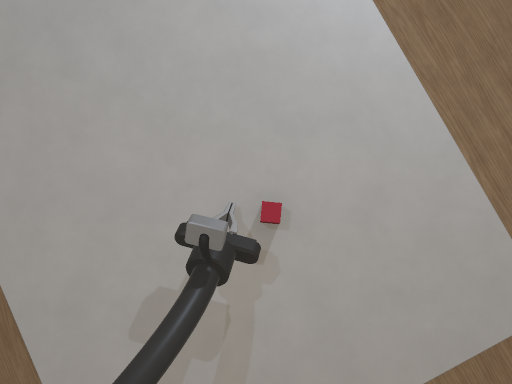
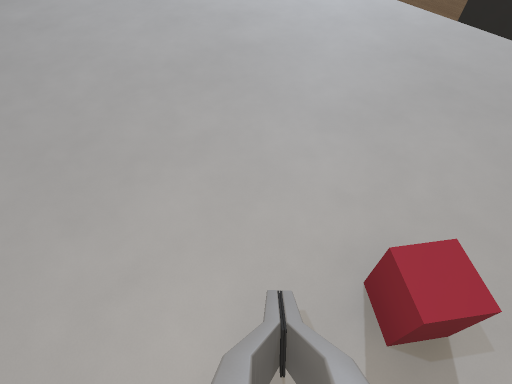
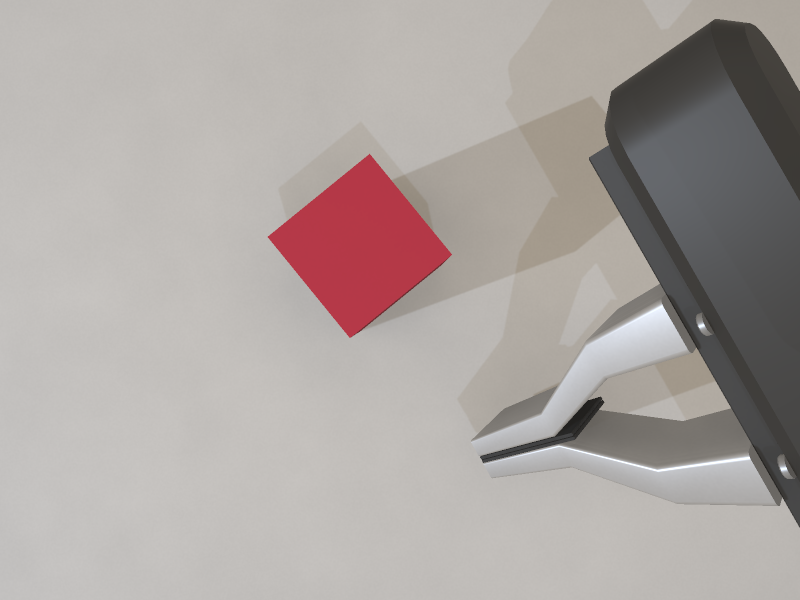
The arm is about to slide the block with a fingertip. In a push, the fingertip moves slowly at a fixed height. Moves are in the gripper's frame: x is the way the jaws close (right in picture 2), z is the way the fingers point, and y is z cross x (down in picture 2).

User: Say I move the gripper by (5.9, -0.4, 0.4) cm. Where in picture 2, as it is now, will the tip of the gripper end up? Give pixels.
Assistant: (391, 301)

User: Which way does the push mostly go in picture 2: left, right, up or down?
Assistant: right

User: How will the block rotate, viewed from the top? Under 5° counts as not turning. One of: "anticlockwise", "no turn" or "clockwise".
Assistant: no turn

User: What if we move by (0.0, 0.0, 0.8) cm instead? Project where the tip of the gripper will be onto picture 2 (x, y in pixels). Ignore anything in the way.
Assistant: (278, 302)
